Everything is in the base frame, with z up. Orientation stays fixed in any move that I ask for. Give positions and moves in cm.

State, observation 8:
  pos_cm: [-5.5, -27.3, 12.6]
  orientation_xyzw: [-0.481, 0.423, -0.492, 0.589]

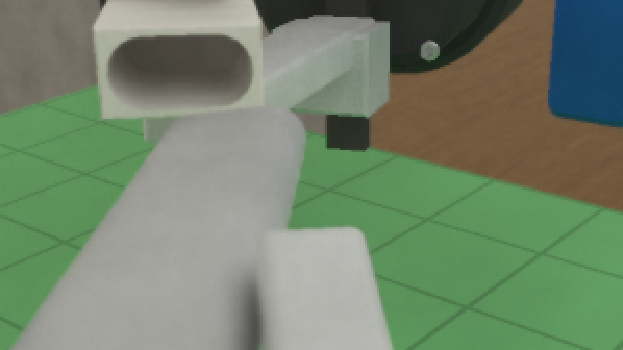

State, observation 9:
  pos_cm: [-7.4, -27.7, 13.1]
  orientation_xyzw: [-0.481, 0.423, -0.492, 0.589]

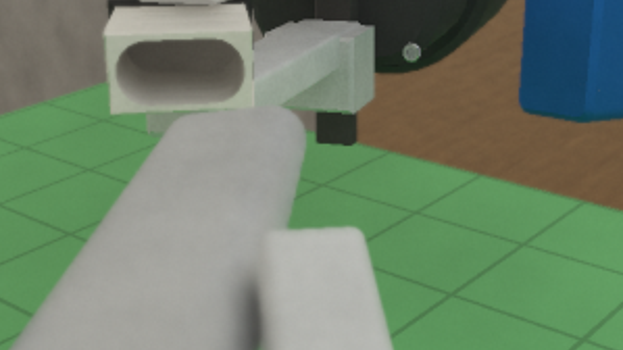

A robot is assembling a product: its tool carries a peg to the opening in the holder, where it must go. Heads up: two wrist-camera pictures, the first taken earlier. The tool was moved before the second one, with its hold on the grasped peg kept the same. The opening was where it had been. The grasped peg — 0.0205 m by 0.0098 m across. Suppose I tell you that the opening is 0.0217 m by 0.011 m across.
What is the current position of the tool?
[-7.4, -27.7, 13.1]
